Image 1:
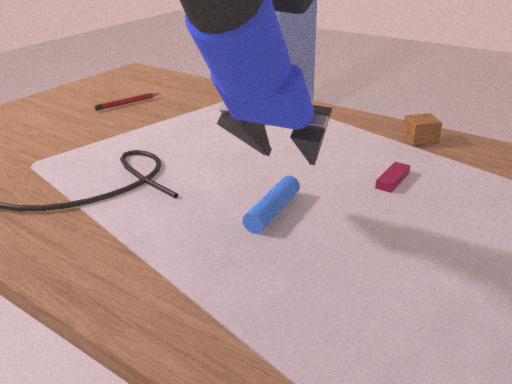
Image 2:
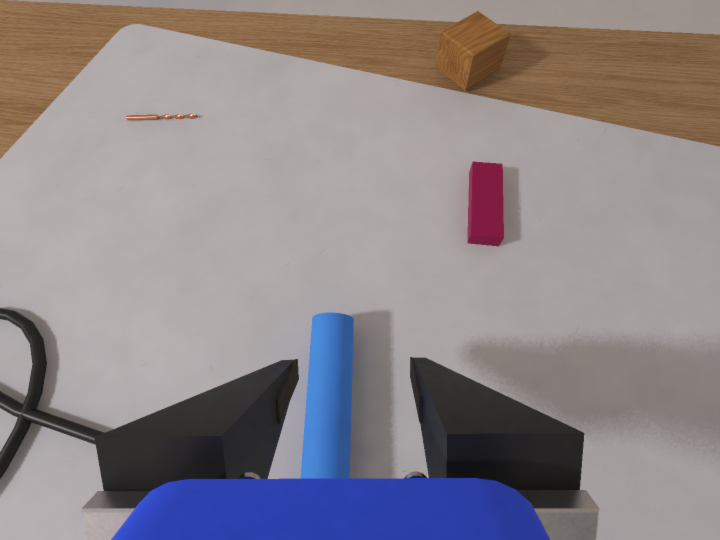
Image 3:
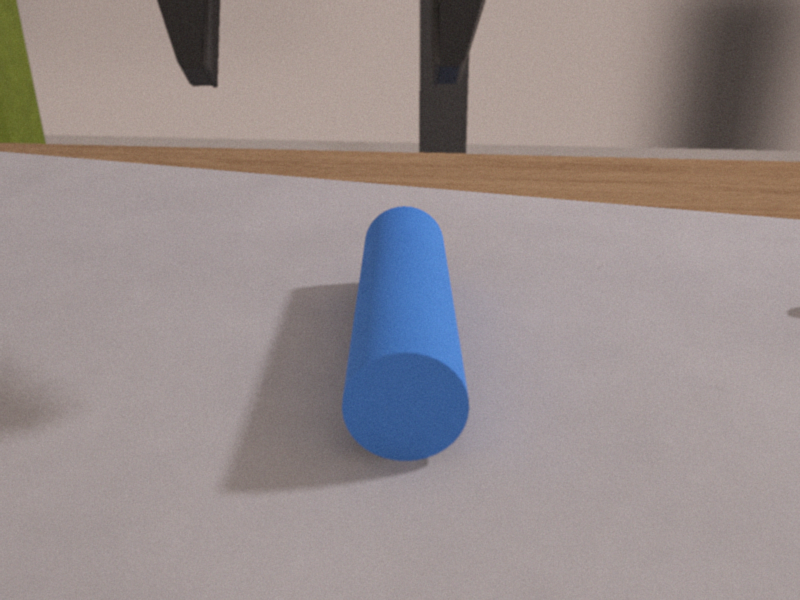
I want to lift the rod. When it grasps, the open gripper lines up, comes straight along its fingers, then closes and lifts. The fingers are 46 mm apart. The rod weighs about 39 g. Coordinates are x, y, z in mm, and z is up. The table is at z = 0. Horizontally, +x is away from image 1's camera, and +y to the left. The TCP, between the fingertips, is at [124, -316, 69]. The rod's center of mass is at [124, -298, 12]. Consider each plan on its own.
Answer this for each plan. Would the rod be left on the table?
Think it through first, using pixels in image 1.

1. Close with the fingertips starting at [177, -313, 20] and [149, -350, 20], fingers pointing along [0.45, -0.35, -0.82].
Open fingertips: [284, 174] and [317, 185]
Their height above the table: 20 mm
Way in: clear.
The fingers overlap it by 8 mm from their tips.
They meet a corner or a slope.
That's too steep for friction to hold.
Answer: Yes.

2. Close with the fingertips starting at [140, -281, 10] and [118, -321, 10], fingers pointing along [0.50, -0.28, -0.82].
Open fingertips: [257, 197] and [294, 207]
Their height above the table: 10 mm
Way in: clear.
The fingers overlap it by 20 mm from their tips.
Width at the pads: 24 mm
Once gripped, the pads press on it head-on.
Weight: about 39 g
Center of mass: [272, 202]
The pads can hold that.
Answer: No.

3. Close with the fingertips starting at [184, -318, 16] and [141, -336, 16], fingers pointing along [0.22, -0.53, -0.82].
Open fingertips: [288, 174] and [305, 191]
Their height above the table: 16 mm
Way in: clear.
The fingers overlap it by 13 mm from their tips.
They meet a corner or a slope.
That's too steep for friction to hold.
Answer: Yes.

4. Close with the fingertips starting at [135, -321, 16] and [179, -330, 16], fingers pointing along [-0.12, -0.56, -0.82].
Open fingertips: [293, 195] and [298, 176]
Their height above the table: 16 mm
Way in: a finger hits the rod at [284, 189].
Answer: Yes.

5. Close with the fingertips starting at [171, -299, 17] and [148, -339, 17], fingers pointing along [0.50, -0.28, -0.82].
Open fingertips: [273, 179] and [308, 188]
Their height above the table: 17 mm
Way in: clear.
The fingers overlap it by 13 mm from their tips.
Width at the pads: 23 mm
Once gripped, the pads press on it about 10° from head-on.
Weight: about 39 g
Center of mass: [272, 202]
The pads can hold that.
Answer: No.

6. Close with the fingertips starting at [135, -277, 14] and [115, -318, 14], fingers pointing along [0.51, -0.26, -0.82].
Open fingertips: [254, 196] and [291, 205]
Their height above the table: 14 mm
Way in: clear.
The fingers overlap it by 16 mm from their tips.
Width at the pads: 24 mm
Once gripped, the pads press on it head-on.
Weight: about 39 g
Center of mass: [272, 202]
The pads can hold that.
Answer: No.
